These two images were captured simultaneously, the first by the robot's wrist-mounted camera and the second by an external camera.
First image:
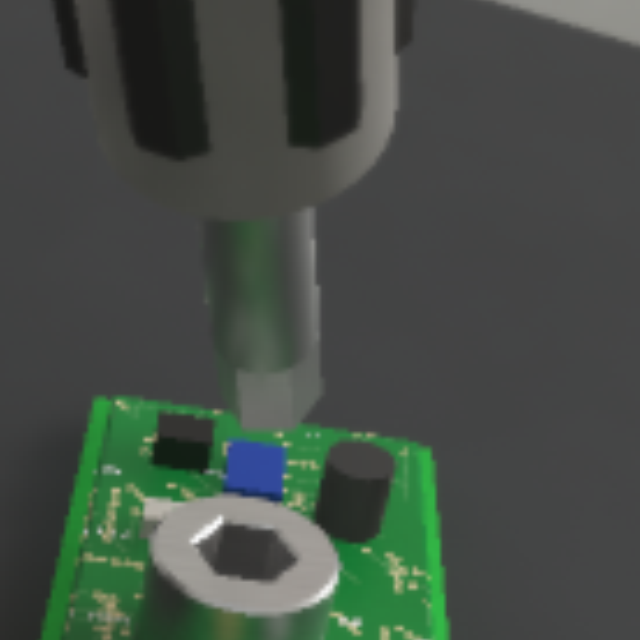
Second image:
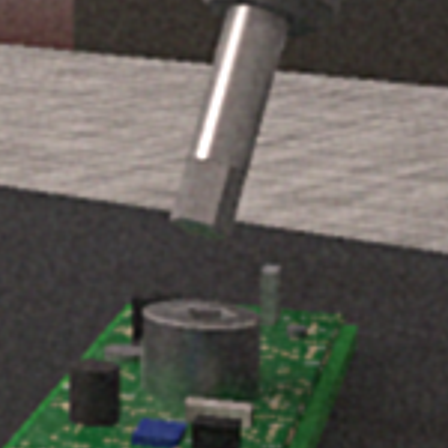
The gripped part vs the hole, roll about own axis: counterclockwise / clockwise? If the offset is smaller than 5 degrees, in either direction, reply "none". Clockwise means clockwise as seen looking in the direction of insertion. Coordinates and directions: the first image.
none
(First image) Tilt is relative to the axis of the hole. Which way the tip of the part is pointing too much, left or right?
It points too much to the right.
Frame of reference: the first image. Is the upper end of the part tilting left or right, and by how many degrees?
Left, 9 degrees
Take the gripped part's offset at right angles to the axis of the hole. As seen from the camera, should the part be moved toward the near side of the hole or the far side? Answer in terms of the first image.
near
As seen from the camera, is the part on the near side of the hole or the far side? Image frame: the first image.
far
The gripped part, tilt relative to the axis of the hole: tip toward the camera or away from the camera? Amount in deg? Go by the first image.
away, 25 degrees
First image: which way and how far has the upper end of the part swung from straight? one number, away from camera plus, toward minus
-25°
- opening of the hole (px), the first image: (246, 549)
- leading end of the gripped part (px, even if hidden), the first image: (271, 396)
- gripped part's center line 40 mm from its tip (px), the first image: (243, 84)
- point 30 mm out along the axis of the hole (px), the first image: (305, 259)
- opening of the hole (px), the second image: (201, 312)
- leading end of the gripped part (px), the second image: (198, 230)
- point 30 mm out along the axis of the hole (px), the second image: (203, 115)
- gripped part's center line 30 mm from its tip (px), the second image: (250, 45)
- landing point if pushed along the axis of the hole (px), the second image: (198, 319)
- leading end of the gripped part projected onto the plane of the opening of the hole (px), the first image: (246, 517)
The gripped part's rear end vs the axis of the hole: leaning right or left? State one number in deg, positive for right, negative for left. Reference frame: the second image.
+14
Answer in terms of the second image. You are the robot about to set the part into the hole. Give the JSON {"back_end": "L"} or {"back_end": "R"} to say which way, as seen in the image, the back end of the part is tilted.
{"back_end": "R"}
